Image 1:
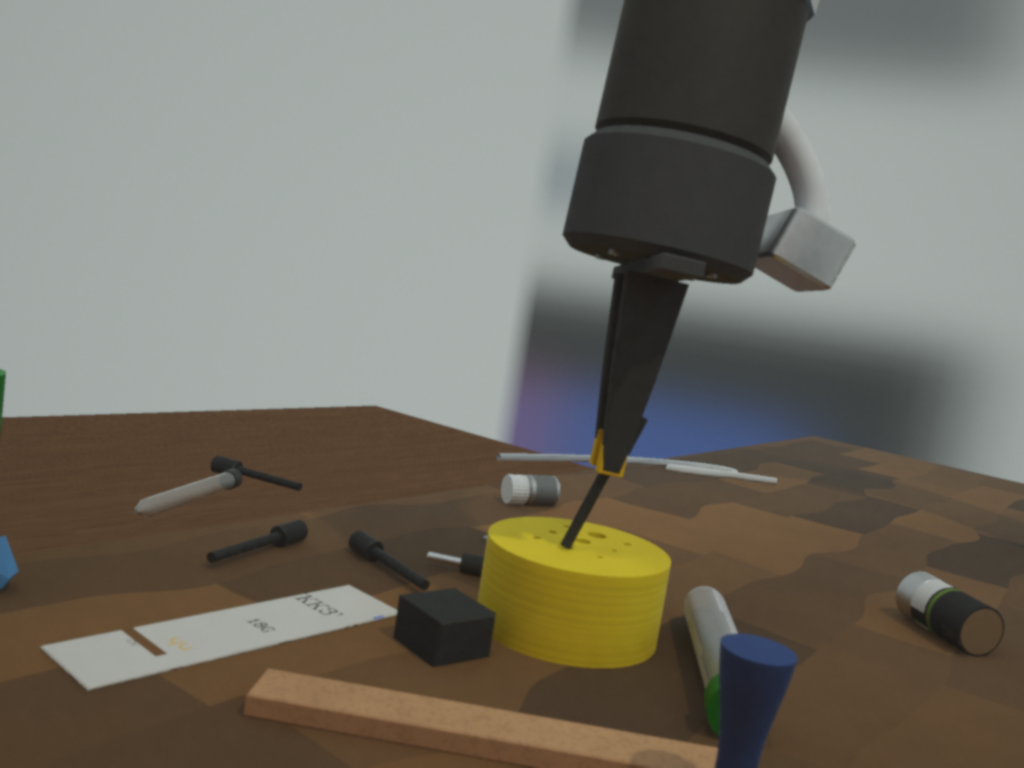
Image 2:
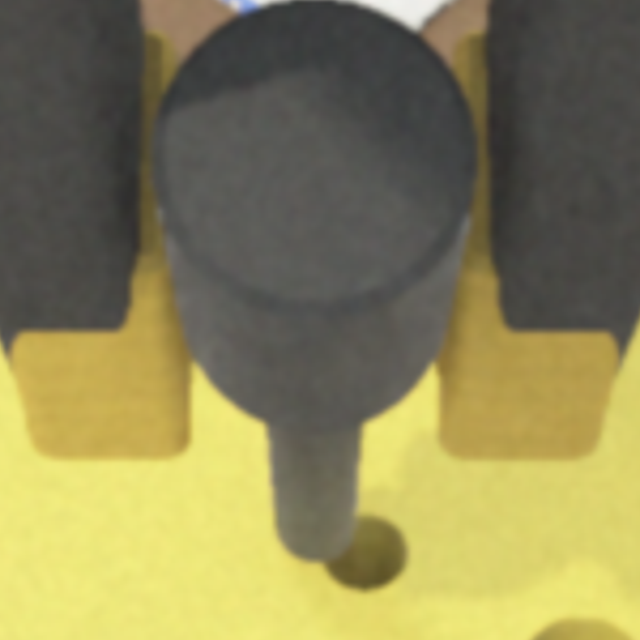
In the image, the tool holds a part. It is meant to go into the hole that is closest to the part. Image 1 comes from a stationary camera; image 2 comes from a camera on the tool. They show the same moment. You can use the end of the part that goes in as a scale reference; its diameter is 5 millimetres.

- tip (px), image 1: [565, 546]
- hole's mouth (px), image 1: [567, 547]
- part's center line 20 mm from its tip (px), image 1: [587, 505]
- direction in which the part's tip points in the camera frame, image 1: [-0.47, 0.88, 0.04]
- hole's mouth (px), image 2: [365, 553]
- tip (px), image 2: [314, 522]
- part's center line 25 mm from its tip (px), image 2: [314, 426]
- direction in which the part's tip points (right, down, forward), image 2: [0.00, 0.03, 1.00]
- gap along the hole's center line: 1.0 mm
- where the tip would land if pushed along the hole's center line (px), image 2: [315, 530]
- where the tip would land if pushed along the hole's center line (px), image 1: [564, 548]
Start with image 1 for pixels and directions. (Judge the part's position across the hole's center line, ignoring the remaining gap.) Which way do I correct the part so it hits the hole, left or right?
right
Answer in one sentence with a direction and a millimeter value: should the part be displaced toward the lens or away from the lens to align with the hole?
It should be displaced 3.2 mm away from the lens.
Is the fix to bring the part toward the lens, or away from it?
Away from the lens, 3.2 mm.
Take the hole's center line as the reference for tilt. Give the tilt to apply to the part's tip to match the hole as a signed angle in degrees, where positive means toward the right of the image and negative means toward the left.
+19.0°
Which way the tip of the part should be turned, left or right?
It should be turned to the right.
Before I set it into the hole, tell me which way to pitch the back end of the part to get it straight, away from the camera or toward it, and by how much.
Toward the camera by 5.9°
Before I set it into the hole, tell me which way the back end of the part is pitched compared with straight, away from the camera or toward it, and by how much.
Away from the camera by 5.9°
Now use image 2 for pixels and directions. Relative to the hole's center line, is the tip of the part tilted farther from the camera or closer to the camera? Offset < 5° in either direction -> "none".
farther
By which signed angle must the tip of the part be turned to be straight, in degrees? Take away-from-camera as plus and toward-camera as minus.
-19.8°
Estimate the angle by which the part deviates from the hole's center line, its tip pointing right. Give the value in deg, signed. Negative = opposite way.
-1.4
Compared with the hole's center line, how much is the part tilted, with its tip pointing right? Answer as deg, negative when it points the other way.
-1.4
